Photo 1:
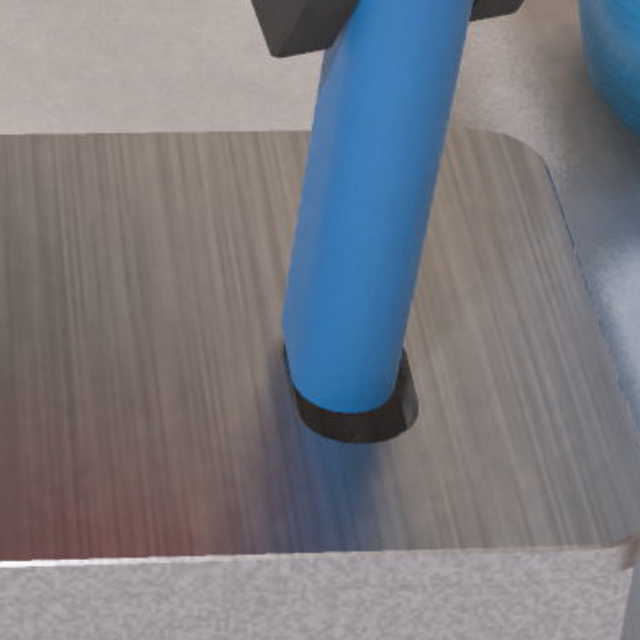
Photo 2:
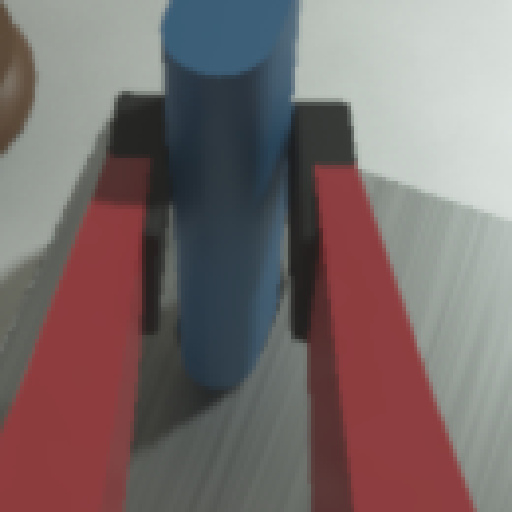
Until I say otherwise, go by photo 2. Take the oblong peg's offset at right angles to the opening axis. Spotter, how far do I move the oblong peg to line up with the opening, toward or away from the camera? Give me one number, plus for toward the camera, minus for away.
-4.0 mm
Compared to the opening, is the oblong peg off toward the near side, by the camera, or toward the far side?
Toward the near side, 4.0 mm.
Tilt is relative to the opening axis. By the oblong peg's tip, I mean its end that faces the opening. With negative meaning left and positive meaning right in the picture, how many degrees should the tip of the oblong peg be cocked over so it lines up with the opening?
-2°
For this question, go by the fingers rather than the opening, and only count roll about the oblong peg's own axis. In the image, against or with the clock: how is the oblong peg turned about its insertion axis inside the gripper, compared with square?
with the clock
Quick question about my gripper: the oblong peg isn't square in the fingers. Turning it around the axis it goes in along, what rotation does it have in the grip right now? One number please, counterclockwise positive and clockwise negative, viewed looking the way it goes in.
-17°
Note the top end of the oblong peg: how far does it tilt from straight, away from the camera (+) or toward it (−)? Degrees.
5°
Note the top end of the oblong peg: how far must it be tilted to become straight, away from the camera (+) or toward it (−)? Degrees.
-5°
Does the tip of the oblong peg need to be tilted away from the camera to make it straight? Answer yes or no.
yes
